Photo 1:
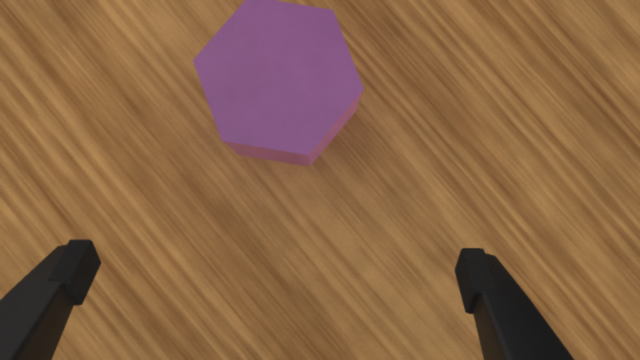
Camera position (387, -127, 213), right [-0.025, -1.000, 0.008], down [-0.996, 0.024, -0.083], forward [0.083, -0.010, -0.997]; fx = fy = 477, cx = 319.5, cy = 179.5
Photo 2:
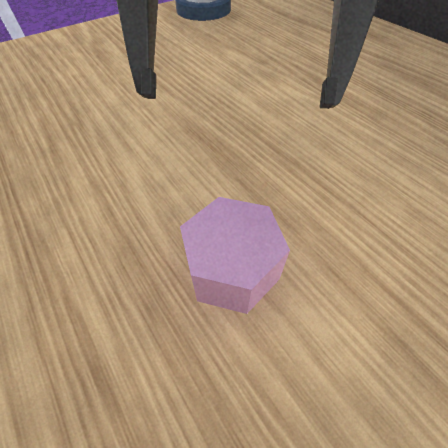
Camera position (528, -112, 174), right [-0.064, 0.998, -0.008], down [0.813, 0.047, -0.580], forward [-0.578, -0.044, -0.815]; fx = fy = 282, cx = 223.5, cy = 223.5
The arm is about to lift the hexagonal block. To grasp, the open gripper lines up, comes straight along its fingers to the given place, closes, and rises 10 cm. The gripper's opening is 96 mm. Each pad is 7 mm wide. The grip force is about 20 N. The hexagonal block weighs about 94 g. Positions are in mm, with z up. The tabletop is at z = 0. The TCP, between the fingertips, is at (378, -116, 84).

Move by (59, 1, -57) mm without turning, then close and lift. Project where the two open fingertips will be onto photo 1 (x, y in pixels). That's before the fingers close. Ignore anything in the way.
(162, 91) and (404, 97)

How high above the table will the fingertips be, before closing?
26 mm

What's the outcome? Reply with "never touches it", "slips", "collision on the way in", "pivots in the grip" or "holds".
holds

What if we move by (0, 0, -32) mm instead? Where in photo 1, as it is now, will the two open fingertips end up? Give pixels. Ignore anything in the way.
(141, 243) and (428, 249)

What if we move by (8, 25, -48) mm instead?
(90, 223) and (351, 229)

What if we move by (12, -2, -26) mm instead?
(140, 209) and (438, 216)

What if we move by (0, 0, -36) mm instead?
(145, 244) and (426, 250)

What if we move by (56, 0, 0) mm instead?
(100, 47) and (447, 55)

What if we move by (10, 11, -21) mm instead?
(93, 215) and (400, 222)

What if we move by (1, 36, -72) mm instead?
(89, 239) and (320, 244)

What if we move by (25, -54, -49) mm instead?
(302, 172) and (557, 178)
